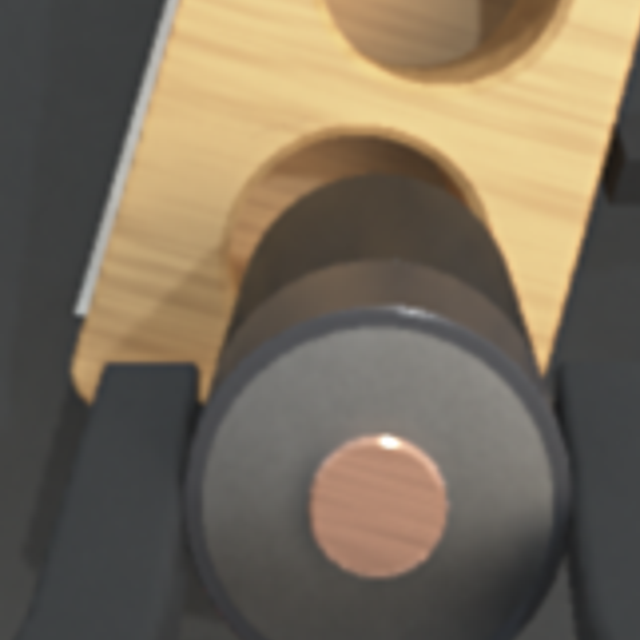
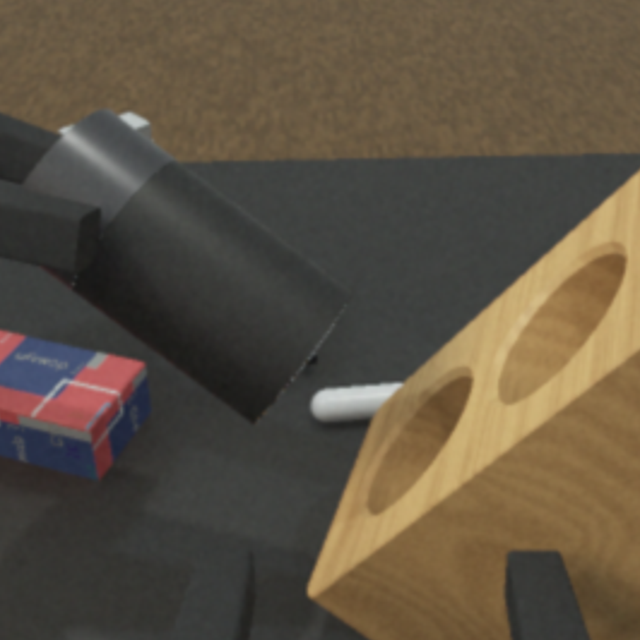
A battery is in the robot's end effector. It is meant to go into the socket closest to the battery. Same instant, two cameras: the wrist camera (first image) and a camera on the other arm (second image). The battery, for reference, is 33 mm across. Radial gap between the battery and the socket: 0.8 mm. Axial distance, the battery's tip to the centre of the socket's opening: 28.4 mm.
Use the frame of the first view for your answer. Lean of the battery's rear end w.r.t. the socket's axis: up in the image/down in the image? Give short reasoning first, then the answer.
Tip at (377, 311)
50 mm back along its center line: (377, 458)
If it were straight, that would be at (430, 432)
The difference has a component of 24.5 px down in the image
At about 11.17 px/mm, that's 24.5 / 11.17 = 2.2 mm
Its rear end leans asin(2.2 / 50) = 3° that way, so its tip points up in the image
Answer: down

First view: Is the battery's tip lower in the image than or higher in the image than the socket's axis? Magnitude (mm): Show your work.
Tip at (377, 311), socket at (357, 264)
Gap along the axis ≈ 28.4 mm
Pushed straight in, it lands at (357, 265)
Its miss has a component of 0.9 px down in the image
Scale that way ≈ 7.51 px/mm
Offset = 0.9 / 7.51 = 0.1 mm
Answer: lower, 0.1 mm

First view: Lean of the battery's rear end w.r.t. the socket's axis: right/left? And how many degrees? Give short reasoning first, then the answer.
Tip at (377, 311)
50 mm back along its center line: (377, 458)
If it were straight, that would be at (430, 432)
The difference has a component of 52.1 px left
At about 10.97 px/mm, that's 52.1 / 10.97 = 4.7 mm
Its rear end leans asin(4.7 / 50) = 5° that way, so its tip points right
Answer: left, 5°
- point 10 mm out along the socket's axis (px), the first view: (364, 279)
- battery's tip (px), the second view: (304, 358)
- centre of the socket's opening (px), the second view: (413, 439)
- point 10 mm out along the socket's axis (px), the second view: (375, 411)
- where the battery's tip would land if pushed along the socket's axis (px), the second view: (413, 440)
